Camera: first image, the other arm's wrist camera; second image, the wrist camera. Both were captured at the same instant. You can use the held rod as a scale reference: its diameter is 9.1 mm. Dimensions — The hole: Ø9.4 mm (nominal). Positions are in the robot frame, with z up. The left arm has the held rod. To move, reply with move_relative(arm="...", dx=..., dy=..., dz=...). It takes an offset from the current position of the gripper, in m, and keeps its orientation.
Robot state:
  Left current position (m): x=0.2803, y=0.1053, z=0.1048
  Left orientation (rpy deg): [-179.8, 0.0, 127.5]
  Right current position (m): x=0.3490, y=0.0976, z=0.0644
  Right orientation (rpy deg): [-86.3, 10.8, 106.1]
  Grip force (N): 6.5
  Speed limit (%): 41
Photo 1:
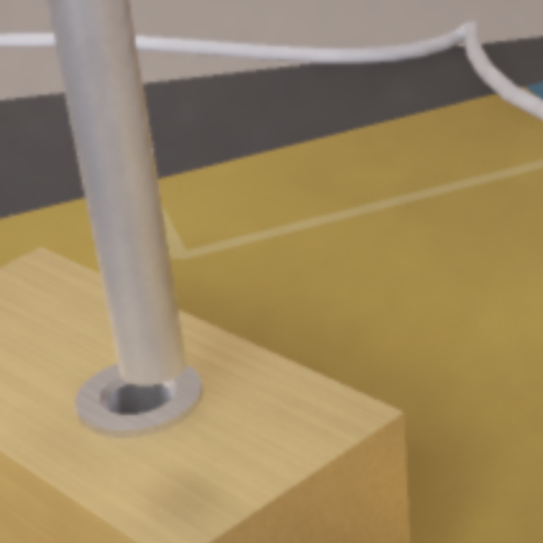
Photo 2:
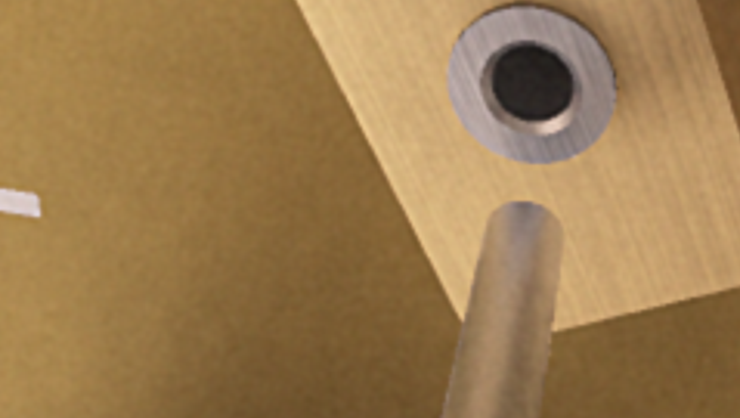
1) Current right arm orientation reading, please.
[-86.3, 10.8, 106.1]
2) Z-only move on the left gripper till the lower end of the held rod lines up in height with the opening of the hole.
move_relative(arm="left", dx=0.0000, dy=0.0000, dz=-0.0111)
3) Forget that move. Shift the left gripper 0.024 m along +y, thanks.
move_relative(arm="left", dx=0.0000, dy=0.0240, dz=0.0000)
